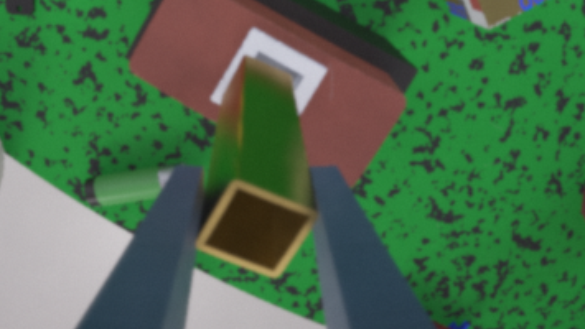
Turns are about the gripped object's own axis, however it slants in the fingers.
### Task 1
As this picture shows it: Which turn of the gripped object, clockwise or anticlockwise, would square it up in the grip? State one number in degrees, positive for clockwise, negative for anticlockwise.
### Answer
-26
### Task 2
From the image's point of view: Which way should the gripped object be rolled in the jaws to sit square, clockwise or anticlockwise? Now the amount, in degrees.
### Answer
Anticlockwise, 26 degrees
